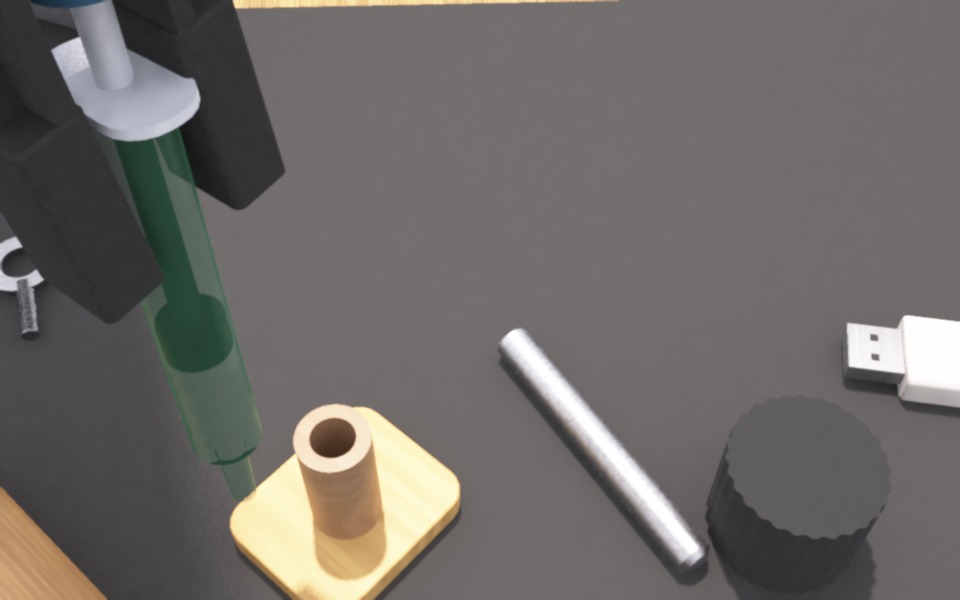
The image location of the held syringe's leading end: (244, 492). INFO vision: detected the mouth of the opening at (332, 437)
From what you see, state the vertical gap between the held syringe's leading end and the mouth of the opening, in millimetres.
3 mm
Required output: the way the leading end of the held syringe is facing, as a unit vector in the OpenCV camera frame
[0.03, 0.69, 0.72]
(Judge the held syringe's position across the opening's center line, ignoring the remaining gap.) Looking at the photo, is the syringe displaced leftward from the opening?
Yes
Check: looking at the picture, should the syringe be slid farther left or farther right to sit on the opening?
Farther right
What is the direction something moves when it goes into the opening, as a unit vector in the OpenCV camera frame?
[0.00, 0.61, 0.79]
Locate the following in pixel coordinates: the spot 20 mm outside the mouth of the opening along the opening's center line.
(319, 375)
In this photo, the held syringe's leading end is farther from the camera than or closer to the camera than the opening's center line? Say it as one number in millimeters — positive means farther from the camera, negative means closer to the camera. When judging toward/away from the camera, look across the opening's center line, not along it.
-7
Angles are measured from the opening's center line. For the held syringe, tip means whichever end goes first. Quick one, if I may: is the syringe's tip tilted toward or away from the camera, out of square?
Toward
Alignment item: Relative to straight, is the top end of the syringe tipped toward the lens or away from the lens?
The top end is tipped 6.6° away from the lens.
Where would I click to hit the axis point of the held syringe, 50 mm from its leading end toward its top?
(179, 285)
